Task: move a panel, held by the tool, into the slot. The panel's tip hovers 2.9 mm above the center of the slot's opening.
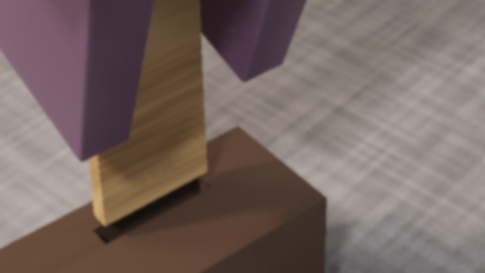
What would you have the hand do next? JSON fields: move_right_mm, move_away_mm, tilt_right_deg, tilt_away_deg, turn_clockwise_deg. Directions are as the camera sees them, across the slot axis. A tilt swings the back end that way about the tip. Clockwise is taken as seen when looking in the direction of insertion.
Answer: {"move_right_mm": 0.0, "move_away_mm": 0.0, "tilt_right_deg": 0, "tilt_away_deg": 0, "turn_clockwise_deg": 0}
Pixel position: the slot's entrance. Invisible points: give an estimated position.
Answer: (153, 208)
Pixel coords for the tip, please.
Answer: (152, 193)
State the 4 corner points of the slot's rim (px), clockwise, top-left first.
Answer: (92, 230), (197, 174), (211, 187), (105, 244)
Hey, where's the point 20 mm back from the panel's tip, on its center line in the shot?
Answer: (143, 86)
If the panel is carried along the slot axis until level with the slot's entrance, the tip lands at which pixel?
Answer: (153, 208)
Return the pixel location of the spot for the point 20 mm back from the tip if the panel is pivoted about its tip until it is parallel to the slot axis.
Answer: (143, 86)
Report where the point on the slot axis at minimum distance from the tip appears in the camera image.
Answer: (152, 193)
